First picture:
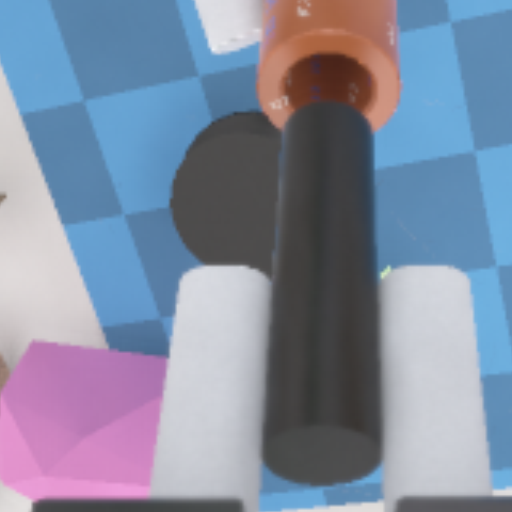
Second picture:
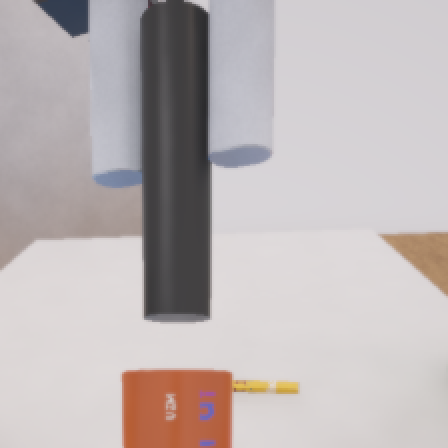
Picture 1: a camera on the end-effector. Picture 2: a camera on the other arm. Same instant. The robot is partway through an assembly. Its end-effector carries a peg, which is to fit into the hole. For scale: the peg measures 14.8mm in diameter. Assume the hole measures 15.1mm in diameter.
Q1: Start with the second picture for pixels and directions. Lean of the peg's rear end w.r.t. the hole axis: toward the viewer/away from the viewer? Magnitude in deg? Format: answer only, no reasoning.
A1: 0°
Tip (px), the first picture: (327, 137)
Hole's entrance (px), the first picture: (328, 92)
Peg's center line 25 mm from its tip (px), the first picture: (325, 253)
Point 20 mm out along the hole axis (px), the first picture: (327, 174)
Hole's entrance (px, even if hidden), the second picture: (177, 371)
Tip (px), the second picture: (177, 318)
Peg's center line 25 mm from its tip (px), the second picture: (176, 196)
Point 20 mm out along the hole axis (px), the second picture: (177, 277)
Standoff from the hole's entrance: 11 mm
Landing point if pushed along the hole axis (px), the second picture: (177, 371)
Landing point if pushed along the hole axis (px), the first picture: (328, 92)
